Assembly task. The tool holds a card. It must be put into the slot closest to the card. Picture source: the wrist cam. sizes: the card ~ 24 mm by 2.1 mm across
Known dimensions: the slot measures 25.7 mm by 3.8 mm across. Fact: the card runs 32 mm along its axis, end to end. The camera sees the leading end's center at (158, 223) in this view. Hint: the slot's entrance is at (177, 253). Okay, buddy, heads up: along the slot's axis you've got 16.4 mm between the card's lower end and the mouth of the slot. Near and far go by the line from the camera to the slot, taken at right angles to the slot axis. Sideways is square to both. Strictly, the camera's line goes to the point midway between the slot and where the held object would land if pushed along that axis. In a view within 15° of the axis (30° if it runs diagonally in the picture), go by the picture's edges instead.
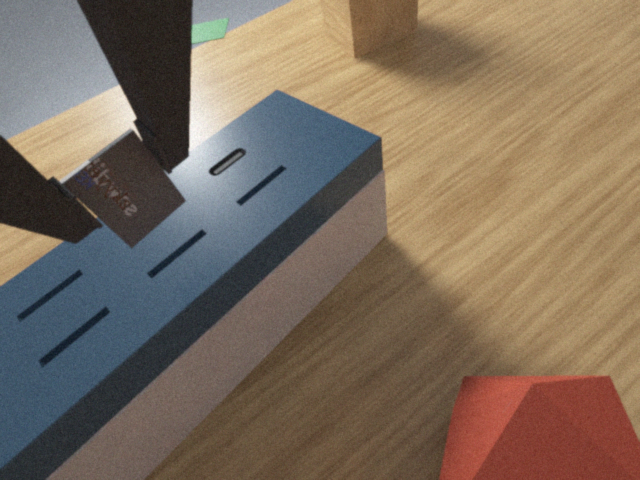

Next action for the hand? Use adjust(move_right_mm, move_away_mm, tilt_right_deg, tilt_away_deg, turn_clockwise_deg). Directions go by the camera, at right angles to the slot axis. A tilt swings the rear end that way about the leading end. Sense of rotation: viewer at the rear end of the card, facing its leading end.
adjust(-1.4, -0.6, 2, 0, 3)
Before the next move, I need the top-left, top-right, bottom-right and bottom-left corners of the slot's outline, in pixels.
(146, 273), (201, 228), (207, 233), (151, 279)
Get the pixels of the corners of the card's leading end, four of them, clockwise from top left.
(128, 246), (183, 198), (186, 201), (132, 249)
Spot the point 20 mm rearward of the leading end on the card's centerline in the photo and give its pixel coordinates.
(123, 183)
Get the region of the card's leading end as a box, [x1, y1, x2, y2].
[128, 198, 186, 249]
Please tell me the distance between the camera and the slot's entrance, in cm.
15.4 cm
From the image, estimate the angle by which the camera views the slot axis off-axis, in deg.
45°
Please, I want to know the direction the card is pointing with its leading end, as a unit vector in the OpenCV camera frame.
[0.20, 0.56, 0.80]
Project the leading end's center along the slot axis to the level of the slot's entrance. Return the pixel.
(180, 249)
